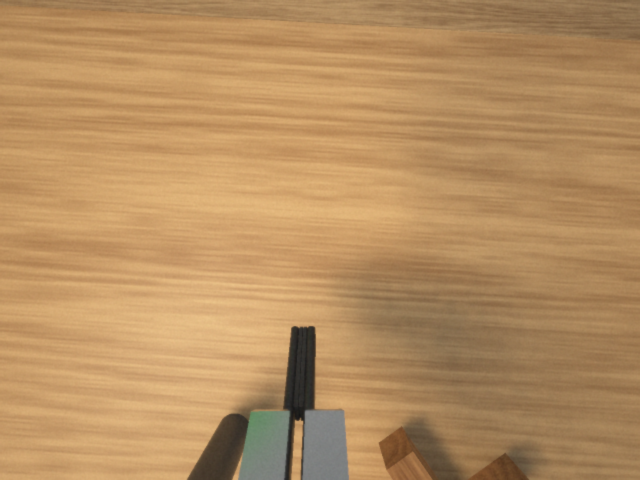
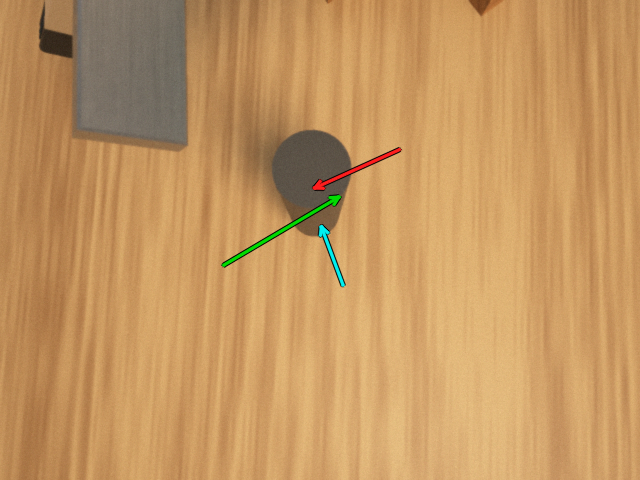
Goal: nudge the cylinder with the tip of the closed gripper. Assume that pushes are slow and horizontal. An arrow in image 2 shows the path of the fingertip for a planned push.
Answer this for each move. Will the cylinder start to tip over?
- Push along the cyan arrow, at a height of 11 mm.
No.
